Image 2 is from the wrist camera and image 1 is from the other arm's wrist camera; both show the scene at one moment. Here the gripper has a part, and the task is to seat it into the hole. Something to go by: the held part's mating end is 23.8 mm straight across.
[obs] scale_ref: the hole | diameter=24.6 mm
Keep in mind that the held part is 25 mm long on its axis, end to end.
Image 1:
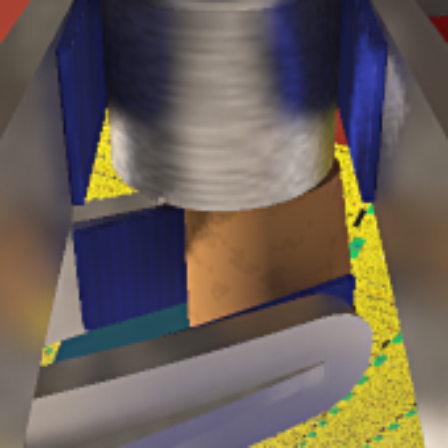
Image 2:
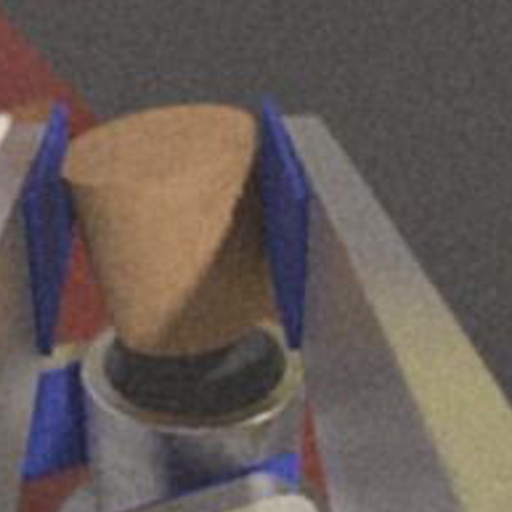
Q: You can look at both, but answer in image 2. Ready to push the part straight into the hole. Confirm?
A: No. Swing the part's back end 10° right, pivoting on its leading end. Move the part 6.1 mm to the near side. Then slide it straight in.
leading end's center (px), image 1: (261, 169)
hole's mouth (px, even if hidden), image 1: (222, 152)
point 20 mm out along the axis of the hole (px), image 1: (222, 270)
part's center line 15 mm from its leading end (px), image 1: (268, 264)
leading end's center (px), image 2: (192, 308)
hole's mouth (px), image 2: (194, 360)
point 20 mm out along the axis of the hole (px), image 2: (193, 225)
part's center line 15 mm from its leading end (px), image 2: (170, 211)
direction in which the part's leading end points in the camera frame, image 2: [0.22, 0.90, 0.38]
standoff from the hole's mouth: 4.4 mm
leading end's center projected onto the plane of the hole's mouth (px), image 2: (192, 335)
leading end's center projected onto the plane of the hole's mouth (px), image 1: (262, 142)
